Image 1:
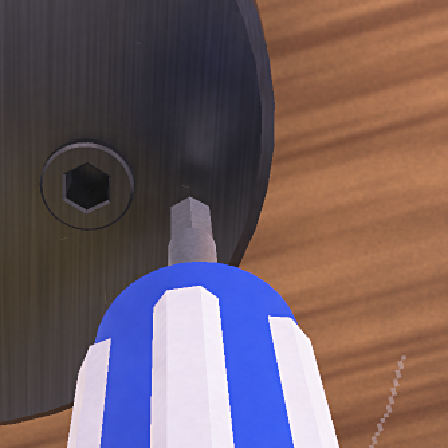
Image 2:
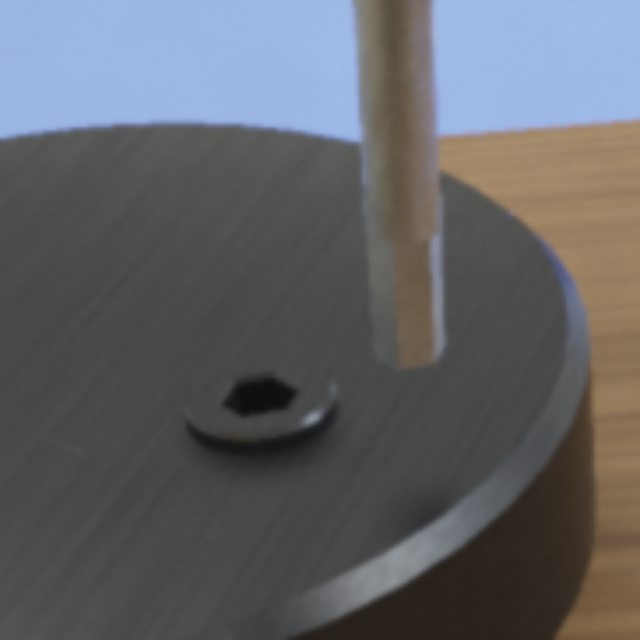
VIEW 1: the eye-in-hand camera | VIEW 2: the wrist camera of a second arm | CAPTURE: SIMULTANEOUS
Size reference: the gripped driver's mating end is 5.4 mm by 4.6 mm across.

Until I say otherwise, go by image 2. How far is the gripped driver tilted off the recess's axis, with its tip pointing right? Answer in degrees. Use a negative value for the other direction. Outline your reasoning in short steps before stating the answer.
Tip at x=409, y=354
20 mm back along its center line: x=397, y=85
If it were straight, that would be at x=382, y=86
The difference has a component of 14.5 px right
At about 14.85 px/mm, that's 14.5 / 14.85 = 1.0 mm
Its tail end leans asin(1.0 / 20) = 3° that way, so its tip points left
Answer: -3
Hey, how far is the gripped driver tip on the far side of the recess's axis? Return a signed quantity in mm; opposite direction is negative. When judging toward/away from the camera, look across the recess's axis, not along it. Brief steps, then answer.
Image 2: tip at x=409, y=354, recess at x=259, y=393
Image 1: tip at x=190, y=216, recess at x=86, y=188
Let g be the gap along the axis, d the offset away from image 2's camera, and s the offset to the right in image 2
s ≈ 11.7 mm
In image 2 it looks 1.2 mm out along the axis: 0.87 g + 0.5 d - 0.02 s = 1.2
In image 1 it looks -0.5 mm out along the axis: 0.38 g - 0.71 d - 0.59 s = -0.5
Solving: g = 5.2 mm, d = -6.2 mm
Answer: -6.2
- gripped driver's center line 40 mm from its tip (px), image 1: x=200, y=393
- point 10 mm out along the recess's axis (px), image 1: x=76, y=219
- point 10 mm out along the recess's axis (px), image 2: x=240, y=274
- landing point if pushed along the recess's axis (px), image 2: x=415, y=417
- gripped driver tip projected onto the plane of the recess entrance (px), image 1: x=191, y=199
